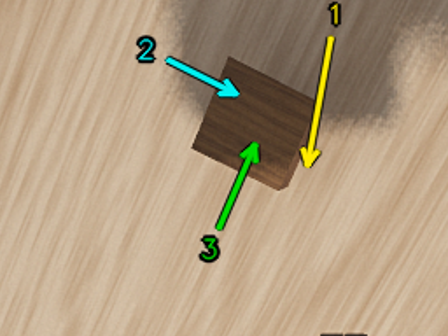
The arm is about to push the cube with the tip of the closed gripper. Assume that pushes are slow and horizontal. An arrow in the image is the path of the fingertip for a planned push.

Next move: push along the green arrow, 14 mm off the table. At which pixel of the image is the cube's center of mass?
(261, 128)

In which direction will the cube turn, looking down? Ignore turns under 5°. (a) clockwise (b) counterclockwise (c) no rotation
c
